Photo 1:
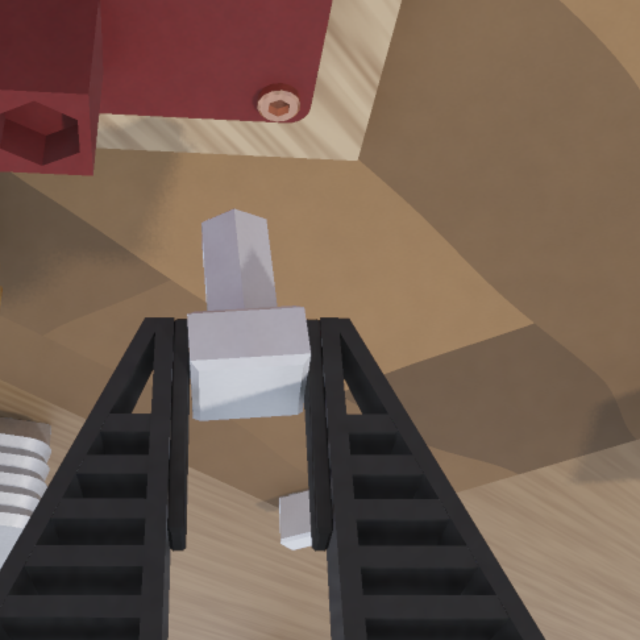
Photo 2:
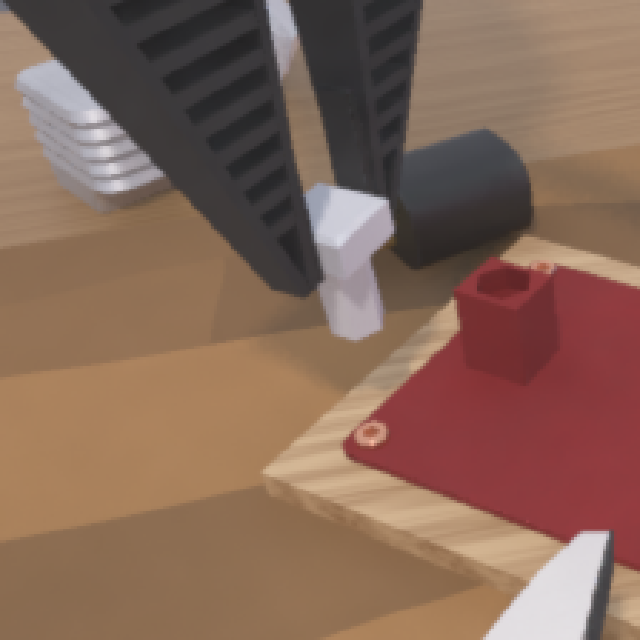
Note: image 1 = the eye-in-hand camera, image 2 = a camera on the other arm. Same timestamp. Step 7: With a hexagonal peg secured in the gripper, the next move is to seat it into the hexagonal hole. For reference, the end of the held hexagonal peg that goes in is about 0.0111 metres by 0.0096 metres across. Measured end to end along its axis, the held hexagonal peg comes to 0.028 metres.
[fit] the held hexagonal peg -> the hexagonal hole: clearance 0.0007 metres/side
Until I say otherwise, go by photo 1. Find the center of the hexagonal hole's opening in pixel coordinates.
(38, 134)

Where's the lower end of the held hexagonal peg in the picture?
(233, 228)

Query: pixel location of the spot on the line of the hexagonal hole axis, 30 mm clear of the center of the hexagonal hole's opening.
(11, 319)

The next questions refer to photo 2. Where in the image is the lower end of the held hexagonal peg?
(359, 325)

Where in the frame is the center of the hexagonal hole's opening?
(503, 282)

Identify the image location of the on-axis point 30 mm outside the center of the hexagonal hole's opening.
(488, 160)

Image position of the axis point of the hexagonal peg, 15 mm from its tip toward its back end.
(342, 267)

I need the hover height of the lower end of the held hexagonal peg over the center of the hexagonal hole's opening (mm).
3

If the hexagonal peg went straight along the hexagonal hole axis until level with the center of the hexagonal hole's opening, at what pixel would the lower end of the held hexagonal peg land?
(361, 335)

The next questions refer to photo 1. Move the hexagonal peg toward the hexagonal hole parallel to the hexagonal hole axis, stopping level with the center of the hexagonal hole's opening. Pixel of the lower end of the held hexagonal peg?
(233, 215)

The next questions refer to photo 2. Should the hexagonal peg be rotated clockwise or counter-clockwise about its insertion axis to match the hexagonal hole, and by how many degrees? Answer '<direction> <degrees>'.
clockwise 4

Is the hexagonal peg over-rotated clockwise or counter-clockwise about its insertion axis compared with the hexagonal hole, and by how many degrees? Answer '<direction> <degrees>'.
counter-clockwise 4

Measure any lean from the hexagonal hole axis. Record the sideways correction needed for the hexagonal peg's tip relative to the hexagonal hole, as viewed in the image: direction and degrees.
Left, 2°

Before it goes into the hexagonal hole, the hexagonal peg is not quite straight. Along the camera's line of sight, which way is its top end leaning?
Toward the camera

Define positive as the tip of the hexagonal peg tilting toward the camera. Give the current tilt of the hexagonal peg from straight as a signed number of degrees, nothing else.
-4

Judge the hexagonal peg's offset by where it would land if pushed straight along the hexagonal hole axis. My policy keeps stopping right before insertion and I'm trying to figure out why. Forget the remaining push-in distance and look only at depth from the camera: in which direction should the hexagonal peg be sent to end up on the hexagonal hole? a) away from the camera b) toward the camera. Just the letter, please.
a

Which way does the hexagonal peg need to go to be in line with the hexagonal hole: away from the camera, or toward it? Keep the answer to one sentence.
It needs to go away from the camera.

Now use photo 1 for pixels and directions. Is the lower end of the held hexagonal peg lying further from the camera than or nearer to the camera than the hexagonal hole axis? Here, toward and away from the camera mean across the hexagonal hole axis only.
Further
